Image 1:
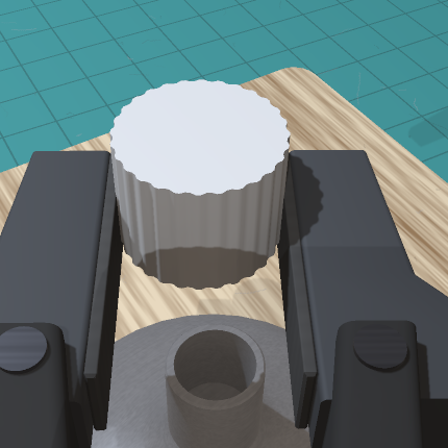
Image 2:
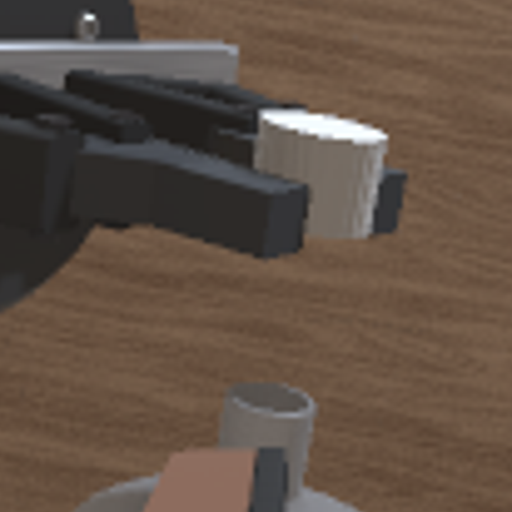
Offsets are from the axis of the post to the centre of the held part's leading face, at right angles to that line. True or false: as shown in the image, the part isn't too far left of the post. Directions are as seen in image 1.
False
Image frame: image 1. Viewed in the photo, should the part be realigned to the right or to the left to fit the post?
Right
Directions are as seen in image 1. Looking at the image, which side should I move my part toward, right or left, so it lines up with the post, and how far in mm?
Right, 2.0 mm
